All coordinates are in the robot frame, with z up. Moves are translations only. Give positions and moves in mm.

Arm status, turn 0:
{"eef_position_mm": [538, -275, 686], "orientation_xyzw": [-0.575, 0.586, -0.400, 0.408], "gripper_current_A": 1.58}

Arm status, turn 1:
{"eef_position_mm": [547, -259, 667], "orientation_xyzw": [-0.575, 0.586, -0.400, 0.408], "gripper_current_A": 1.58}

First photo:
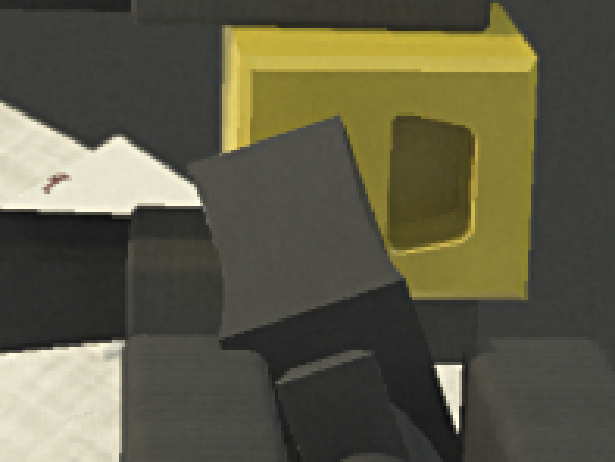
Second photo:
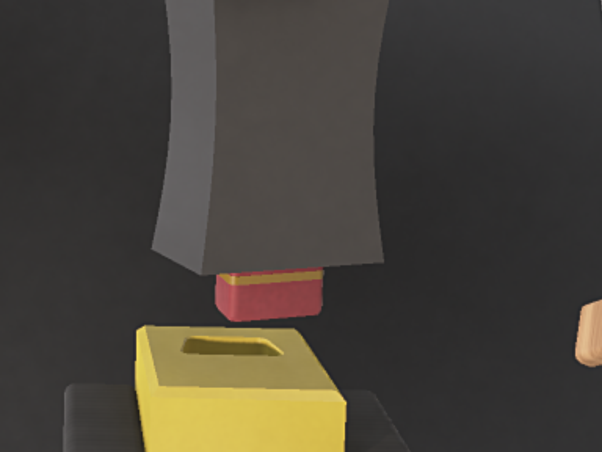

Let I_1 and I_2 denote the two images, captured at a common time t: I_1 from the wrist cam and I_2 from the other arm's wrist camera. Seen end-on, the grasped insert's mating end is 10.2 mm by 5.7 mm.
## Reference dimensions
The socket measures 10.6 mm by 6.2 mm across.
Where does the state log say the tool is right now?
[547, -259, 667]
